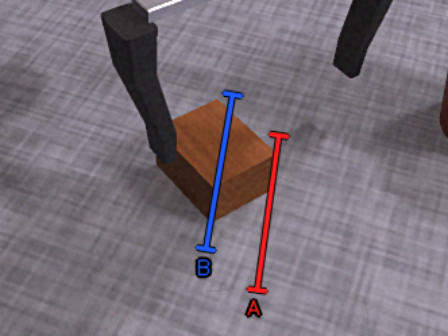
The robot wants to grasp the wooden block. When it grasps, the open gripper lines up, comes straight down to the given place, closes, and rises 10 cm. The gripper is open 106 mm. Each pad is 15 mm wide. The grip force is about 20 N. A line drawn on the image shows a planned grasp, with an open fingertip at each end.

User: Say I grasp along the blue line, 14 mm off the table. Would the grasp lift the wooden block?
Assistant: Yes.
